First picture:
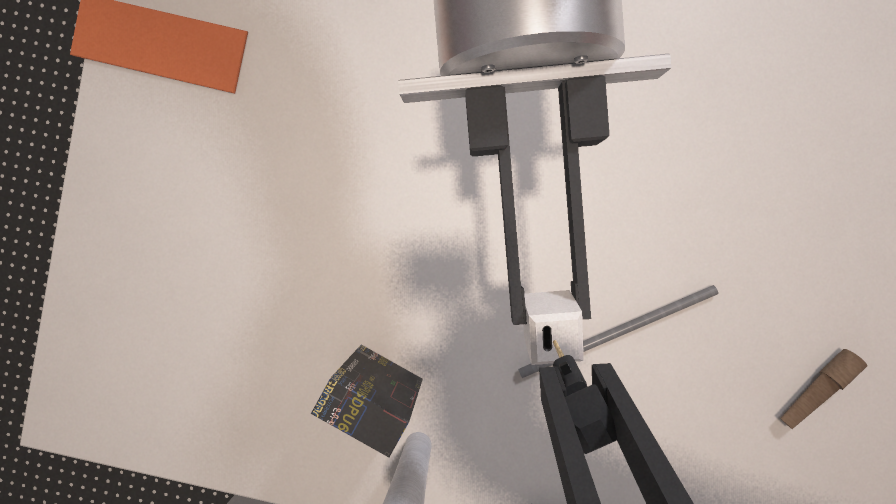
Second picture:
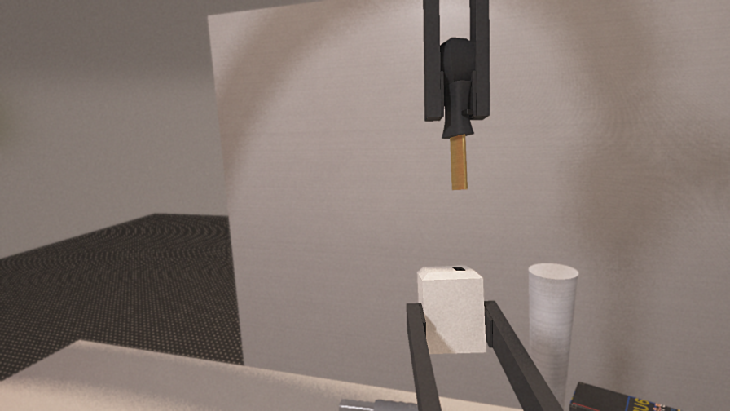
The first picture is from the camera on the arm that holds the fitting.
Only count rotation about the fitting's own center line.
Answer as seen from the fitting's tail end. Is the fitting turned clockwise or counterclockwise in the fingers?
counterclockwise
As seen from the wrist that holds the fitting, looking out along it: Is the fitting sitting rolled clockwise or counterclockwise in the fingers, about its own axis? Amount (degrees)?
counterclockwise, 23 degrees
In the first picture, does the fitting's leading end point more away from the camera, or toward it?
away
